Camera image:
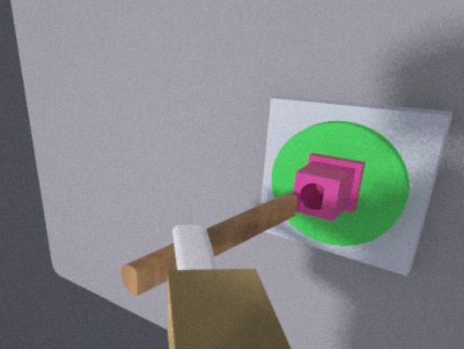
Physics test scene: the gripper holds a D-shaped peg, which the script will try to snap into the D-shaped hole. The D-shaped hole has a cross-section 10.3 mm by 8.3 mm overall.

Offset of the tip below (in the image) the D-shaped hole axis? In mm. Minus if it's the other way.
3.7
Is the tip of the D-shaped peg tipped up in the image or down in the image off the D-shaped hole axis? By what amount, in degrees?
0°
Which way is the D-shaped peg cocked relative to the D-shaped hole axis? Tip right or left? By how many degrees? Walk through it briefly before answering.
Tip at (290, 204)
50 mm back along its center line: (195, 249)
If it were straight, that would be at (216, 259)
The difference has a component of 23.9 px left
At about 3.11 px/mm, that's 23.9 / 3.11 = 7.7 mm
Its rear end leans asin(7.7 / 50) = 9° that way, so its tip points right
=> right, 9°
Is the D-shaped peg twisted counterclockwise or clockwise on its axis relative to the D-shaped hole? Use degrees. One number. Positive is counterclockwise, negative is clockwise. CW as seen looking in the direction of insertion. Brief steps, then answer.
Across its tip, its midline runs from (288, 215) to (291, 193)
Matched to the D-shaped hole, that would run from (288, 215) to (291, 193)
So it's rolled about 0°
=> 0
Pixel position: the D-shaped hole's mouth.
(314, 196)
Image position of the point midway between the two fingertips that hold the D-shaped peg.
(188, 249)
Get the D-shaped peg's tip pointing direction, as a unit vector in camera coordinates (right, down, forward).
[0.78, -0.27, 0.56]
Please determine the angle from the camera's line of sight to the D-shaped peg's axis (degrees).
37°
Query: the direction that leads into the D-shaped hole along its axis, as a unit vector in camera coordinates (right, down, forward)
[0.68, -0.32, 0.66]
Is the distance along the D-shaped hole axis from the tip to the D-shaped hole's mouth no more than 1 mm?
no
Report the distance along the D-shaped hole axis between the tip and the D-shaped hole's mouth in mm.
4.6 mm
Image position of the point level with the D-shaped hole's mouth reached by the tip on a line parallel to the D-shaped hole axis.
(295, 200)
